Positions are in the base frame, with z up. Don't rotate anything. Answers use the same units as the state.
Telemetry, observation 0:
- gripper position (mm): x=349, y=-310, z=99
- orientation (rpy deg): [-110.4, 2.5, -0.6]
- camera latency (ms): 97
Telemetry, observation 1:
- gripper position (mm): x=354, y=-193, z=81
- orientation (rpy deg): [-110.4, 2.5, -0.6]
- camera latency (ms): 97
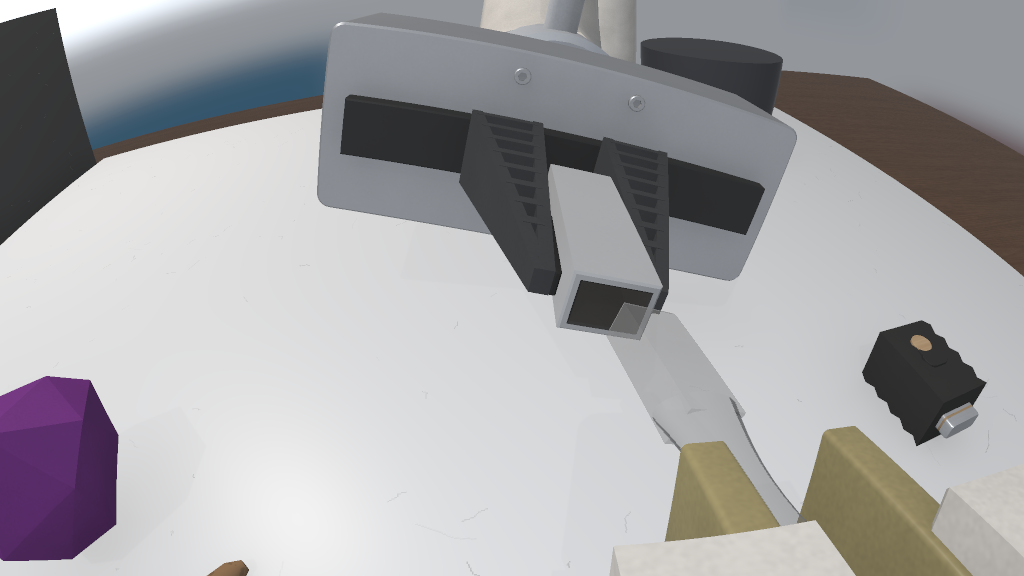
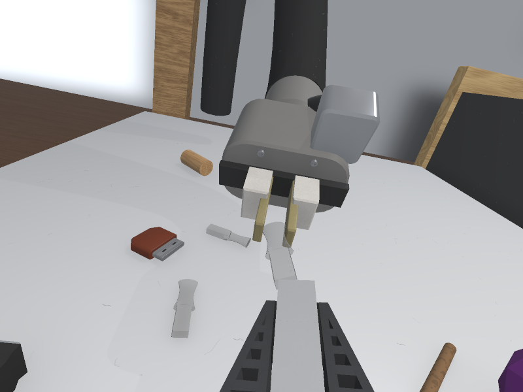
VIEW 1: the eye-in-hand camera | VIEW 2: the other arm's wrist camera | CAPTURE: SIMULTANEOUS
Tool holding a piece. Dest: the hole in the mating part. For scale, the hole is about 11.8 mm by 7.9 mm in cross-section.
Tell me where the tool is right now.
x=354, y=-193, z=81
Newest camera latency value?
97 ms
